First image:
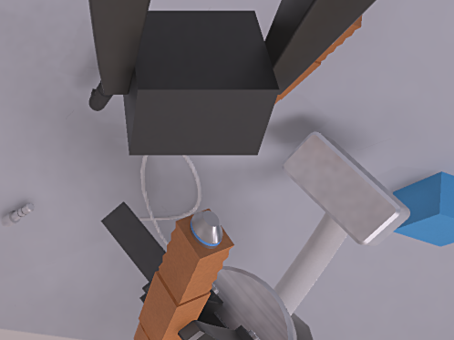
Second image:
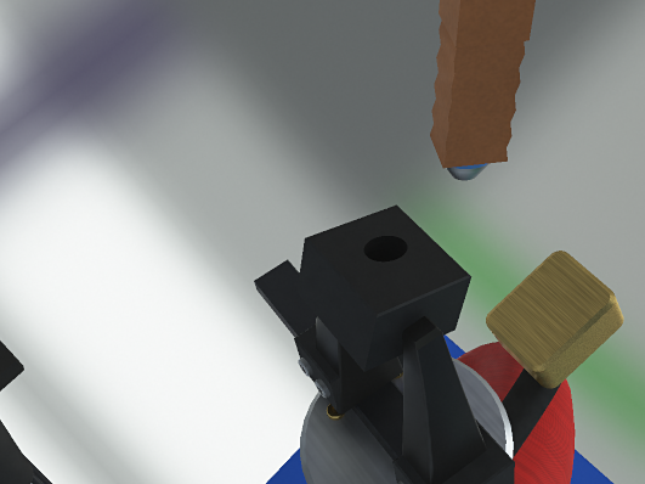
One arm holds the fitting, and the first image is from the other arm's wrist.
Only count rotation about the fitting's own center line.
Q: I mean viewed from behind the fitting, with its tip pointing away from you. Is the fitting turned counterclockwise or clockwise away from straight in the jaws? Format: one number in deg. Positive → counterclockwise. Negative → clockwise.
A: 7.5

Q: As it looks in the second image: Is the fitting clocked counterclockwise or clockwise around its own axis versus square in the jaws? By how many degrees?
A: 7.5° counterclockwise
